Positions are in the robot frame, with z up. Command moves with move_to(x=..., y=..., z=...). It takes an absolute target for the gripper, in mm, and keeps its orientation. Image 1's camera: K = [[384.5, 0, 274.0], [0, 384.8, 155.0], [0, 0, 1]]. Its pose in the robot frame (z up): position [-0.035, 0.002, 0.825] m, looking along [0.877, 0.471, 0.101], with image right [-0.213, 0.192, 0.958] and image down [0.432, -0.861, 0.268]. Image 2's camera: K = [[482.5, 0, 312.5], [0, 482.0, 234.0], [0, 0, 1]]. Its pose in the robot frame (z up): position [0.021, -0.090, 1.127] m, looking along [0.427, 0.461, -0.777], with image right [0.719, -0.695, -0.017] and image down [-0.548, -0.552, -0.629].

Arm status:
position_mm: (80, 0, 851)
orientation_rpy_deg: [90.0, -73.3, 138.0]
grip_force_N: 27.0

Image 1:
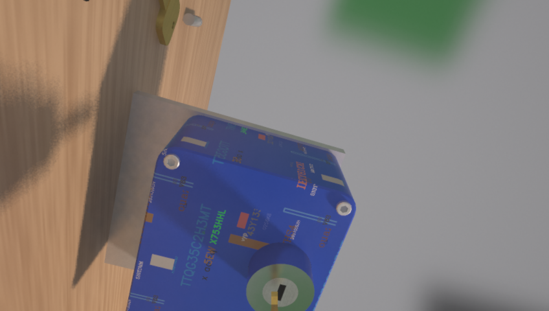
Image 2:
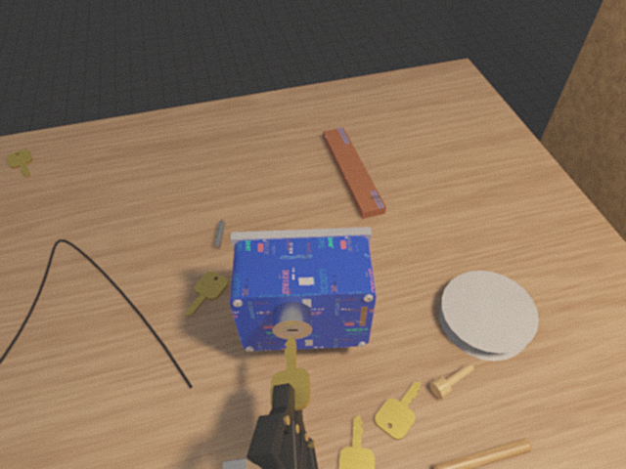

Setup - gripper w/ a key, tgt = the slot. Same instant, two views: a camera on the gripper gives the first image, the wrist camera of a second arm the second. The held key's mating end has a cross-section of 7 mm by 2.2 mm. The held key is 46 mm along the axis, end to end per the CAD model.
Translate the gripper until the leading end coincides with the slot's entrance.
move_to(x=83, y=1, z=854)
